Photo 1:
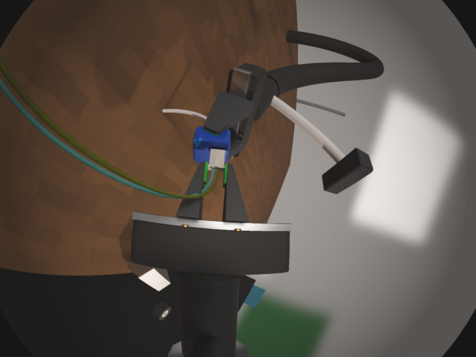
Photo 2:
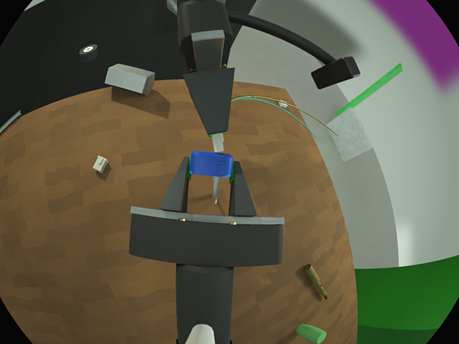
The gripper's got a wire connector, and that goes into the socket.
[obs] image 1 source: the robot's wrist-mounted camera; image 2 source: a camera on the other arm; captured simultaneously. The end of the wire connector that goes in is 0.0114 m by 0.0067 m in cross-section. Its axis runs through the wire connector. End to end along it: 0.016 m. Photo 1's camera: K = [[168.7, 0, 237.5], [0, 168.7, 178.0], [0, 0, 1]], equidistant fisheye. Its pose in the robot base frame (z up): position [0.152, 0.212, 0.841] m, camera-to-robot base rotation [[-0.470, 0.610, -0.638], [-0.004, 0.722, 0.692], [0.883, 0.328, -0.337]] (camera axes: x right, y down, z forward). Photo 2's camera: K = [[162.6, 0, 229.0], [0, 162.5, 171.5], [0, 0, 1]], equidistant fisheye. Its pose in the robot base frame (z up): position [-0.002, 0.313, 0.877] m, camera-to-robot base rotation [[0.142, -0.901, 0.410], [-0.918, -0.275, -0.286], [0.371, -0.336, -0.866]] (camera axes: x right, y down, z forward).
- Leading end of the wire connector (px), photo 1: (217, 151)
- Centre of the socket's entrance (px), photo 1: (217, 150)
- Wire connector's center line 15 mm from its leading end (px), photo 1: (216, 168)
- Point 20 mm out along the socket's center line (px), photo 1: (216, 169)
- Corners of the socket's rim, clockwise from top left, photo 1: (210, 146), (225, 147), (224, 153), (210, 152)
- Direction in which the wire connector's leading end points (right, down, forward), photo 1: [0.04, -0.95, 0.32]
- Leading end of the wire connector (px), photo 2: (219, 151)
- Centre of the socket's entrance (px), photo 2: (219, 153)
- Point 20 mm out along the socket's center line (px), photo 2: (221, 127)
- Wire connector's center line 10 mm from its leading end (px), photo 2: (216, 138)
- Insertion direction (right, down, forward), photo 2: [-0.11, 0.98, 0.14]
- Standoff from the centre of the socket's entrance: 1.2 mm
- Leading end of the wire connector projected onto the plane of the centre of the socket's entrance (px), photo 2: (219, 153)
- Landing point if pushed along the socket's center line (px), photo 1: (217, 150)
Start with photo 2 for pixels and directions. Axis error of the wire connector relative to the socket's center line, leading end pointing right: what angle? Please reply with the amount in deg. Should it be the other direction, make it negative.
16
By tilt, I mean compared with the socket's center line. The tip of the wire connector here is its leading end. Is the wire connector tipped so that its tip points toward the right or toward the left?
Its tip points toward the right.
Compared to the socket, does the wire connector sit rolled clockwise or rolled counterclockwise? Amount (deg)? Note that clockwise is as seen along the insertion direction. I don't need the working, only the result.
Counterclockwise, 1 deg
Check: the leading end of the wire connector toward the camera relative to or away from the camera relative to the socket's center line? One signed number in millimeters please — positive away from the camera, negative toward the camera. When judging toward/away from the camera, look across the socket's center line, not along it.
0.0
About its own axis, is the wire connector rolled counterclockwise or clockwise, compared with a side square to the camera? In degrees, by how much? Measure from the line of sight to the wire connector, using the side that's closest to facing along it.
Unclear from this view: somewhere between 11 deg clockwise and 20 deg counterclockwise. I'd look again from closer, or from another side.
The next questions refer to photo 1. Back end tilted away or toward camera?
away
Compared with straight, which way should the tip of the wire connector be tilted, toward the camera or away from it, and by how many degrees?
Away from the camera, 15°
